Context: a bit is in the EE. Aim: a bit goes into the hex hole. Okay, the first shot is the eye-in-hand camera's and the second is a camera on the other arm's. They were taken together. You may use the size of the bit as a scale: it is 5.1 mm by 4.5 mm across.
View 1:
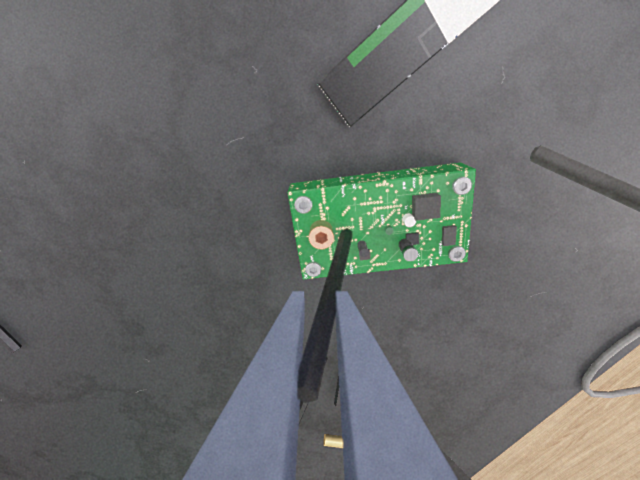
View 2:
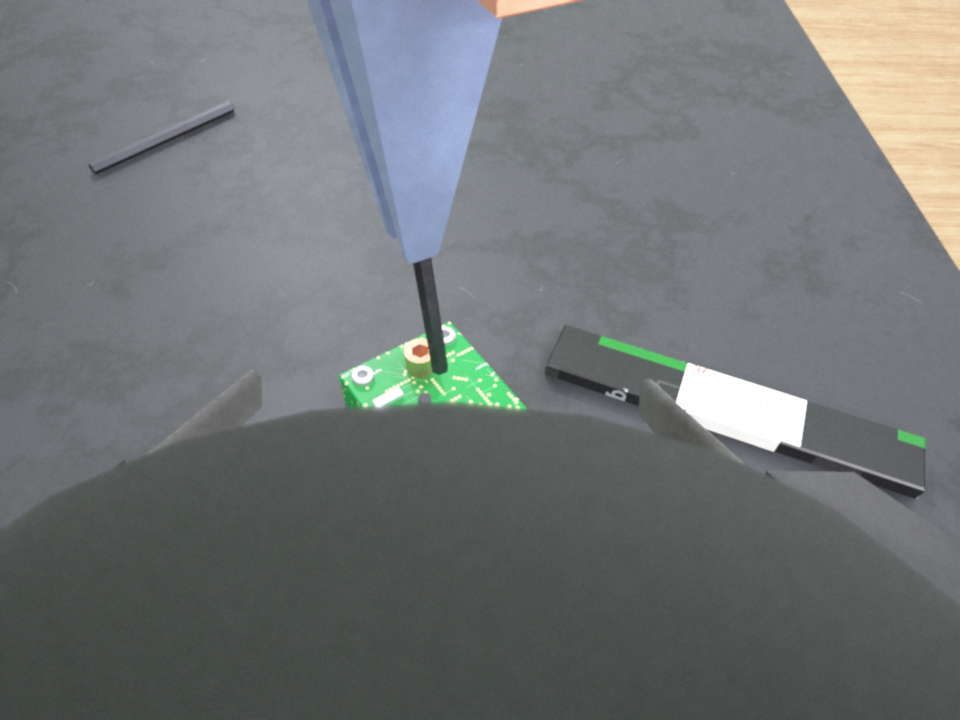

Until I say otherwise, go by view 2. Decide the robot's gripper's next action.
Swing the bit's back end 5.3 deg to the right and 9.5 deg toward the viewer, pivoting on its tip. Turn it 7.1 deg anticlockwise, as seen from its back end. Shift the bit 5.7 mm to the left and 8.3 mm away from the viewer. Then guide it straight in.
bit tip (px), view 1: [346, 233]
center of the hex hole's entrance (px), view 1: [321, 237]
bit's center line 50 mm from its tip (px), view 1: [324, 320]
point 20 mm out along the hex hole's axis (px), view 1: [321, 262]
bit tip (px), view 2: [440, 370]
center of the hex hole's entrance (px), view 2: [420, 350]
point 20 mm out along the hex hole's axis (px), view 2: [416, 304]
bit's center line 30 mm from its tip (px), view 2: [426, 286]
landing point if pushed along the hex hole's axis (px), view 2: [440, 371]
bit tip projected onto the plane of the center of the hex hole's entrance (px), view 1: [346, 232]

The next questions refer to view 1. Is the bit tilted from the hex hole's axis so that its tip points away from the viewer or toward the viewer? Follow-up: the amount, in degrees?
toward, 0.1 deg

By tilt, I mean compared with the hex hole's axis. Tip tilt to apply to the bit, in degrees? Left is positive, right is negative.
+10.8°

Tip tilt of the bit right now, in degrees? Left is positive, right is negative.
-10.8°
